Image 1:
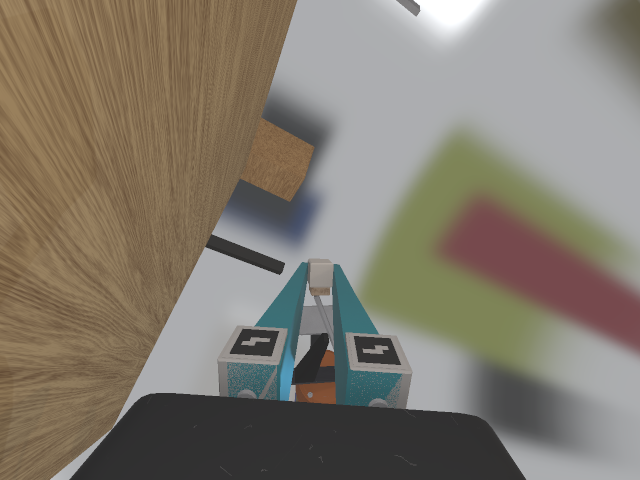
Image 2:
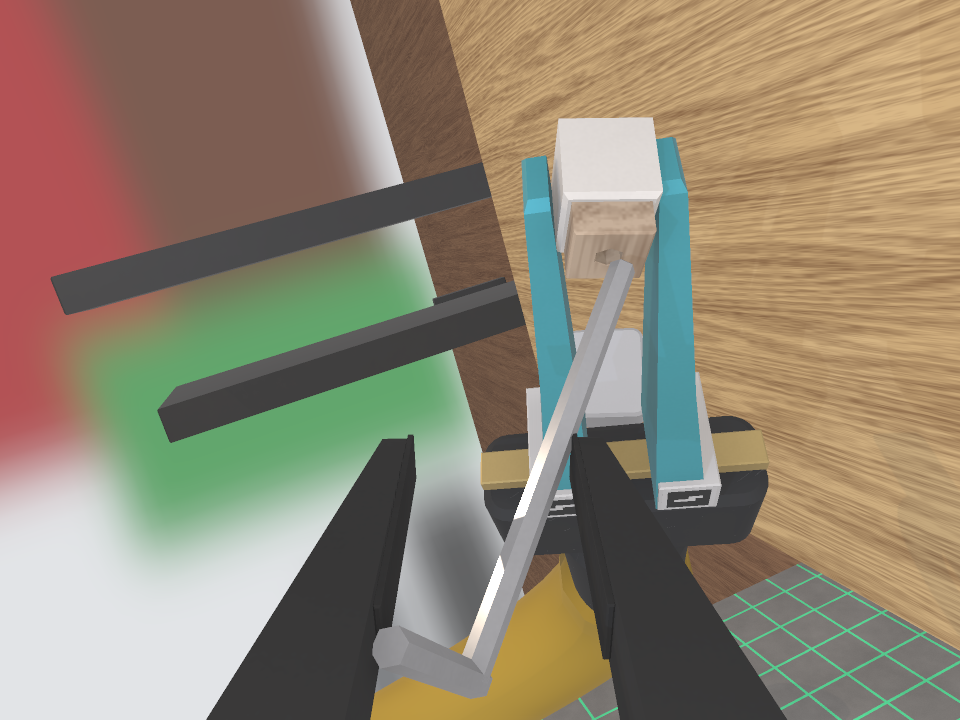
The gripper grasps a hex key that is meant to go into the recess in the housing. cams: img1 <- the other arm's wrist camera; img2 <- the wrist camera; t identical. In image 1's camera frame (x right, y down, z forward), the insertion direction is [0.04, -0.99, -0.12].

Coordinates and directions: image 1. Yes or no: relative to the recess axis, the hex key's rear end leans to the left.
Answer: No

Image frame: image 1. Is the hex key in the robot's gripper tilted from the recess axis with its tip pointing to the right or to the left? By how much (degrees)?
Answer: Left, 21.7°

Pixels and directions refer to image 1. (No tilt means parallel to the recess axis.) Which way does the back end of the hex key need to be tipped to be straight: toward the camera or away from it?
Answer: The back end needs to be tipped toward the camera.

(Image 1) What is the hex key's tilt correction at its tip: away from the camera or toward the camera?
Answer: The tip needs 3.2° away from the camera.

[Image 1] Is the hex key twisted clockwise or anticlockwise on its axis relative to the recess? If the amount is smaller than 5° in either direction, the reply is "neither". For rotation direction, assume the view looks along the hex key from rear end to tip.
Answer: Anticlockwise

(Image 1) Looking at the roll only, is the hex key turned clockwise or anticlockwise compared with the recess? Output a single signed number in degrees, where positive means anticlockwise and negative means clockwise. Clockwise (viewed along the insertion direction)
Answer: 20.6

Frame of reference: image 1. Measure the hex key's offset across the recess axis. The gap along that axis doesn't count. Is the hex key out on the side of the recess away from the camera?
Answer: Yes

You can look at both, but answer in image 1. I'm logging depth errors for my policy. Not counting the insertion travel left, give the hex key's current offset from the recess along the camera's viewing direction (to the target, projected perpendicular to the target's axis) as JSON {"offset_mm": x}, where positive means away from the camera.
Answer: {"offset_mm": 1.2}
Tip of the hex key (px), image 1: (316, 295)
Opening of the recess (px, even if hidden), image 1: (319, 292)
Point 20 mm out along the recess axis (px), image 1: (318, 318)
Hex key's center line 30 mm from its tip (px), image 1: (329, 330)
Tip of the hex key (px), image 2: (623, 266)
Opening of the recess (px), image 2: (608, 257)
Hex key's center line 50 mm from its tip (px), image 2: (518, 551)
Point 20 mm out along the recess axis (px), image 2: (619, 363)
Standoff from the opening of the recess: 2.7 mm
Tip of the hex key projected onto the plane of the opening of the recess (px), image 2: (621, 252)
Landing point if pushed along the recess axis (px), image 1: (316, 292)
